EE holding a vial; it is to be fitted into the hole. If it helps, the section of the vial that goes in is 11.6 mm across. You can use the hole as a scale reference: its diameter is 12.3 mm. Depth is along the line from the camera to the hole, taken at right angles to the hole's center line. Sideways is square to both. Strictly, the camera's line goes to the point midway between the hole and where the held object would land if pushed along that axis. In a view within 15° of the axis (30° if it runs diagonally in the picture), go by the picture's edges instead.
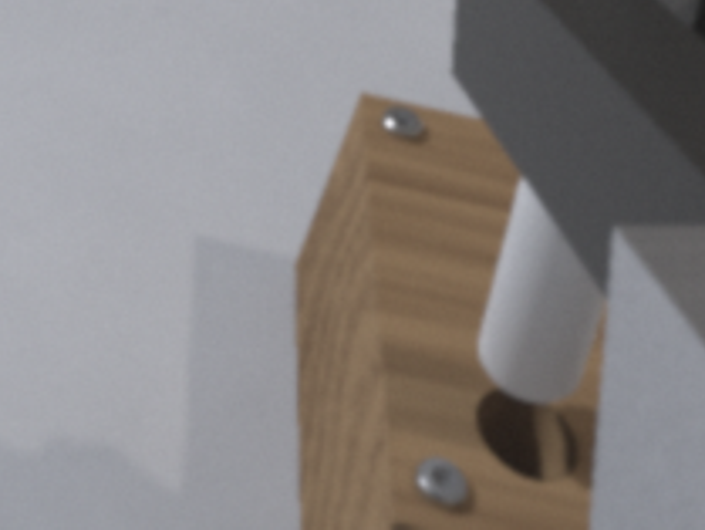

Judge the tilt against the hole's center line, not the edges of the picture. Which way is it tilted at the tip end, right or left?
right

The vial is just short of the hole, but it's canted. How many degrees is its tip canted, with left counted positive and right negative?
-7.3°

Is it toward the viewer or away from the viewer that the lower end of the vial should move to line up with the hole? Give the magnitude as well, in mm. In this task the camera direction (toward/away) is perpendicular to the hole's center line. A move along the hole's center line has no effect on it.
0 mm
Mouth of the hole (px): [526, 433]
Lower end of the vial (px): [528, 363]
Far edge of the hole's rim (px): [544, 399]
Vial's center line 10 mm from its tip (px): [545, 304]
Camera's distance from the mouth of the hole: 20.9 cm
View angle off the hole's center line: 42.5°
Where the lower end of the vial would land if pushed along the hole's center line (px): [501, 413]
